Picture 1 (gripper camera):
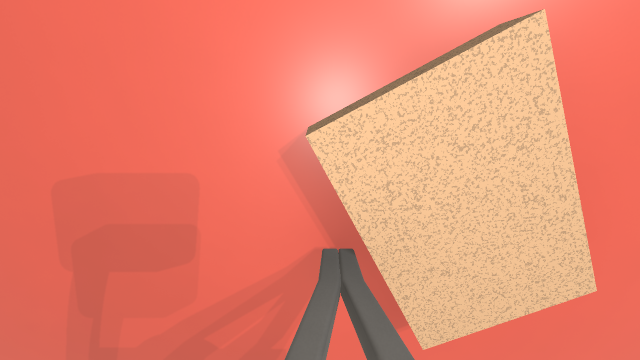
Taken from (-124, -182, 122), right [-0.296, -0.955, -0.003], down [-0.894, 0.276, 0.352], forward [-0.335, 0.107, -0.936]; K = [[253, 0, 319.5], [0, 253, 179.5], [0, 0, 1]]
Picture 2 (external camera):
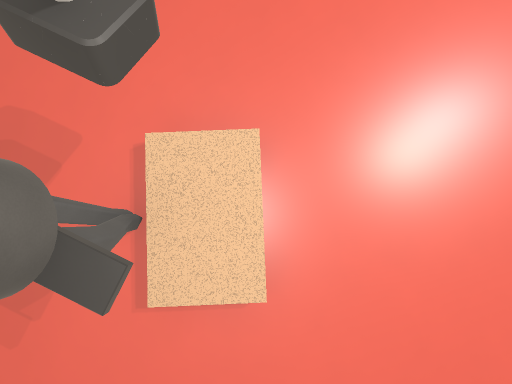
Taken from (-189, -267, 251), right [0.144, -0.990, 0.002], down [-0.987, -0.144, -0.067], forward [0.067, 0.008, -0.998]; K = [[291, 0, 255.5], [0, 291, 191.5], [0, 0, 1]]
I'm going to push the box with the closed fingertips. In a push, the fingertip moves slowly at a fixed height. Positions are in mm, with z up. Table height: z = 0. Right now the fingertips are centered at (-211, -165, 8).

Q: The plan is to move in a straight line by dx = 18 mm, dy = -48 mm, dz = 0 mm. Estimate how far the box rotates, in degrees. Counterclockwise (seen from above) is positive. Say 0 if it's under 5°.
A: -11
